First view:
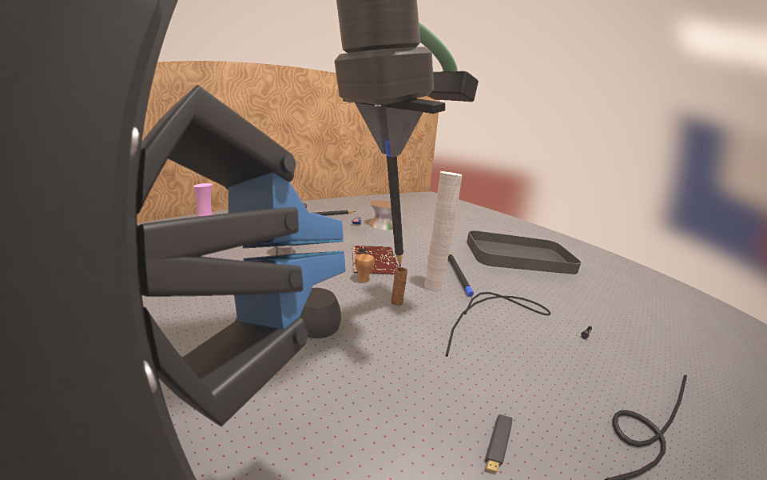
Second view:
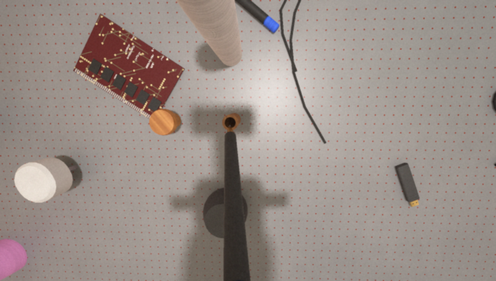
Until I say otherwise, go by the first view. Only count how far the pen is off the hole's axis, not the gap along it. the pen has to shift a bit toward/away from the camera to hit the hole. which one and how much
away, 1.5 mm
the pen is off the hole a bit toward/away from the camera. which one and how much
toward, 1.5 mm
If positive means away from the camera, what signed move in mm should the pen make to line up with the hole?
+1.5 mm
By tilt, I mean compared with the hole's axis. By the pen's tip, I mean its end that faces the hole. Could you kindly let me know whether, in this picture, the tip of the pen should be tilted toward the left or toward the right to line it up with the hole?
The tip should be tilted toward the left.
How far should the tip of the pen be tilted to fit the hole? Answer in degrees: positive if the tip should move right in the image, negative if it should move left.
-8°
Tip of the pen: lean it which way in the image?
Left
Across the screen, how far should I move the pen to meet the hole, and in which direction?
1.4 mm to the right
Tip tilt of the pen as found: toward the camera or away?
As found, the tip is tilted 18° away from the camera.
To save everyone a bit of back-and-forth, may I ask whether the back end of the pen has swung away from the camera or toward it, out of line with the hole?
Toward
